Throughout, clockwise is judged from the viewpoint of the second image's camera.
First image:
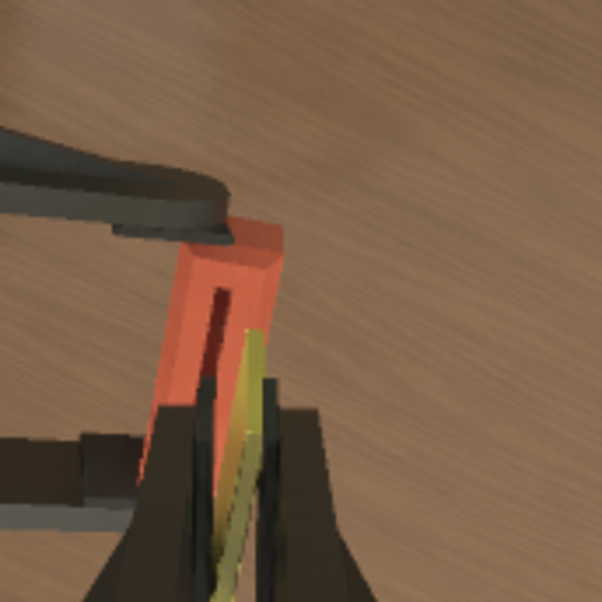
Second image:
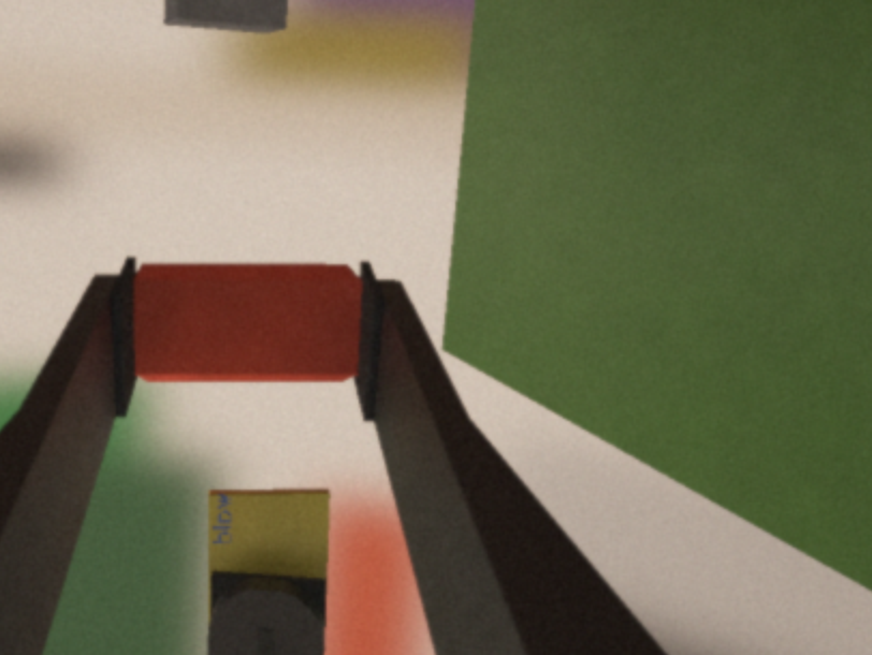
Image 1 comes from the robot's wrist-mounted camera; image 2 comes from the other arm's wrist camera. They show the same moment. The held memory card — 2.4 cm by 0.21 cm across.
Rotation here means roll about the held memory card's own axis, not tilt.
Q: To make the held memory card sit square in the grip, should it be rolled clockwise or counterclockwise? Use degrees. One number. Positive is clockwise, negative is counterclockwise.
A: 9

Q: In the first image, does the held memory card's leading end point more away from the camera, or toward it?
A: away
